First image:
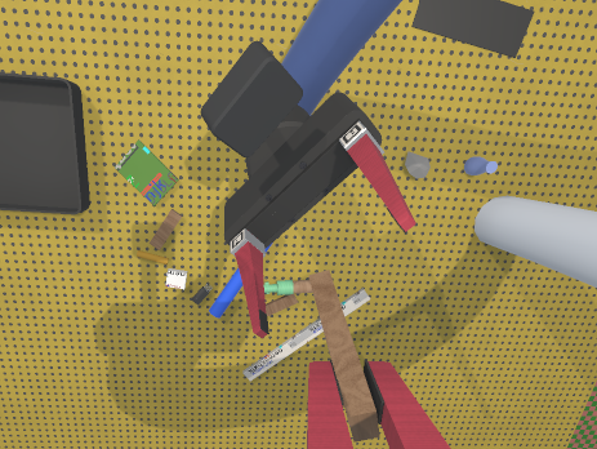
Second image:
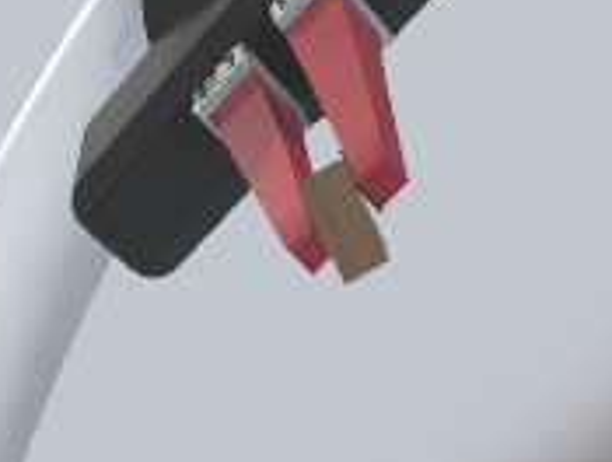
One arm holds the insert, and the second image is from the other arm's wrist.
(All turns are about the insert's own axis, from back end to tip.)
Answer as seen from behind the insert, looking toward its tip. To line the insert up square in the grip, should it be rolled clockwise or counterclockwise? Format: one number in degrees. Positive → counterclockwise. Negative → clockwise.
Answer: -14.8
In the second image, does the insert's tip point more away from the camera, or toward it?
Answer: Toward
